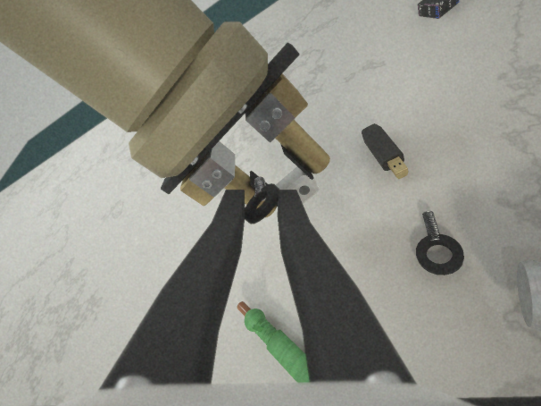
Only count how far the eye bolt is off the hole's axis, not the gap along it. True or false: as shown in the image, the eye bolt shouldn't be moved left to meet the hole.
True

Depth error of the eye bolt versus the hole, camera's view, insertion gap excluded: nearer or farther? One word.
nearer

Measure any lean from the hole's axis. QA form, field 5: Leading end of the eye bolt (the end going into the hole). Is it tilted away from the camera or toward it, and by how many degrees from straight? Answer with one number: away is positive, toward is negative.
3°

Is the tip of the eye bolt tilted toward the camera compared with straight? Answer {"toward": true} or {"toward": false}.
{"toward": false}
